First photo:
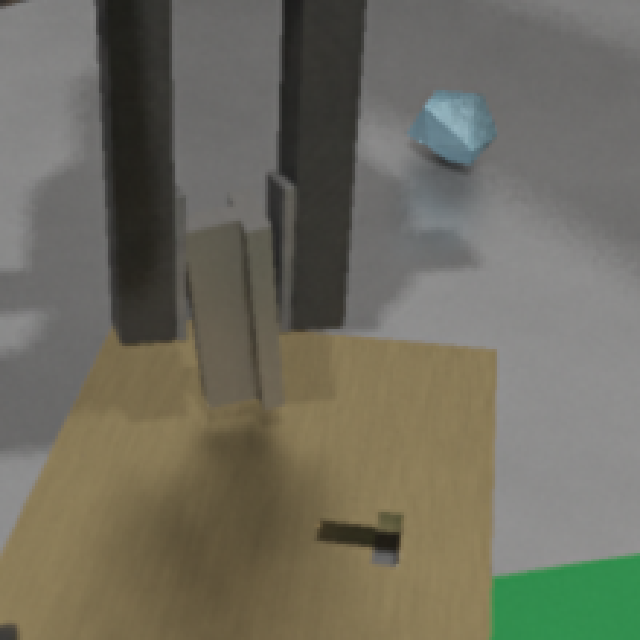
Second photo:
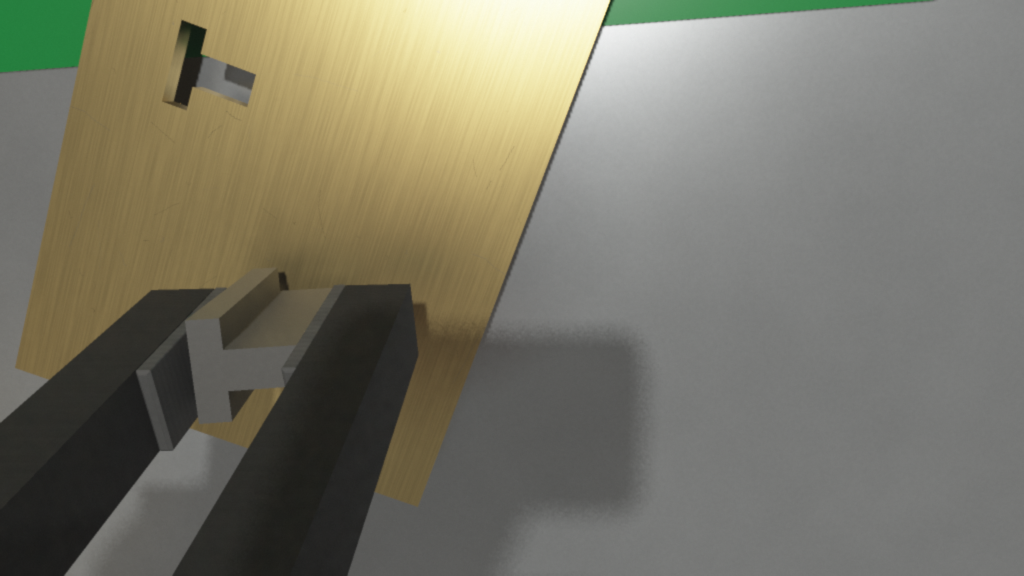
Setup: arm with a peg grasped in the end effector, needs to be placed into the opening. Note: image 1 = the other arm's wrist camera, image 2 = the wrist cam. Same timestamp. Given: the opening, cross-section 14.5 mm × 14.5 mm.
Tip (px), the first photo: [240, 392]
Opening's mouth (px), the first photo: [359, 535]
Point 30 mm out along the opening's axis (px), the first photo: [378, 387]
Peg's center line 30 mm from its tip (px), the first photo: [224, 254]
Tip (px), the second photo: [297, 305]
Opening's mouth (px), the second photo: [211, 76]
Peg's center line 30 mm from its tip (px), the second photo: [260, 353]
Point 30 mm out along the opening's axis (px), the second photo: [119, 70]
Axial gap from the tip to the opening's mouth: 5 mm
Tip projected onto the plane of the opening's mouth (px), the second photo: [305, 298]
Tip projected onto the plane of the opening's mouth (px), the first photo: [239, 413]
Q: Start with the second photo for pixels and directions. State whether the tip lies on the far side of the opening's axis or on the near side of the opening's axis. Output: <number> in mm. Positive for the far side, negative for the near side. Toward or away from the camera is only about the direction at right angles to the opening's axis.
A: 0
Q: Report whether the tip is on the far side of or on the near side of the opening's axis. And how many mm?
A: 0 mm
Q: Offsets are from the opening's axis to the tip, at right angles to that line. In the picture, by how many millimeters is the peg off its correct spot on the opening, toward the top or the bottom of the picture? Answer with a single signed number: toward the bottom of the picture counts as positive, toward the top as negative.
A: +42 mm
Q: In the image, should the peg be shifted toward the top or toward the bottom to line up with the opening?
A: Toward the top
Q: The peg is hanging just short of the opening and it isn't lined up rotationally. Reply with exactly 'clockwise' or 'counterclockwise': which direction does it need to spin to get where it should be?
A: clockwise
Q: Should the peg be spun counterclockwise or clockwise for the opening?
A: Clockwise
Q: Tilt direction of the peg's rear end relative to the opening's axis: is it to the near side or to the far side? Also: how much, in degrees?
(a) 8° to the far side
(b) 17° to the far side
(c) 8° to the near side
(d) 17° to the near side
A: c
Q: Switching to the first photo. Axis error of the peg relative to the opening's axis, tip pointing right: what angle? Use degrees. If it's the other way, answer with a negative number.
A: 7
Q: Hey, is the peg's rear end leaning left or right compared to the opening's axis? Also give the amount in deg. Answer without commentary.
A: Left, 7°
